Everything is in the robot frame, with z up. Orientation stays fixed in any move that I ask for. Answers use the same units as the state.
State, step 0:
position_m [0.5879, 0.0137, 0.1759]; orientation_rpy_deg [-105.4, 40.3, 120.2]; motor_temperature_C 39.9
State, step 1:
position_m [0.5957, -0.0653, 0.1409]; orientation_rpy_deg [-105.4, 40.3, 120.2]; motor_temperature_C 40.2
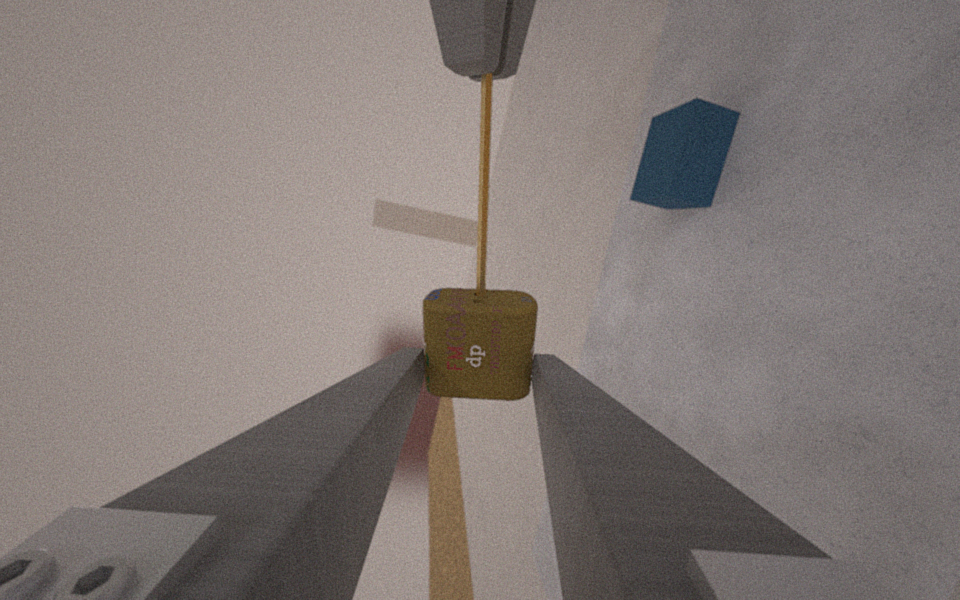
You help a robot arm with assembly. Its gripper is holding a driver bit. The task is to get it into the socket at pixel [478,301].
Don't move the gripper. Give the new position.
[0.5957, -0.0653, 0.1409]
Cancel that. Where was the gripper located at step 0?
[0.5879, 0.0137, 0.1759]
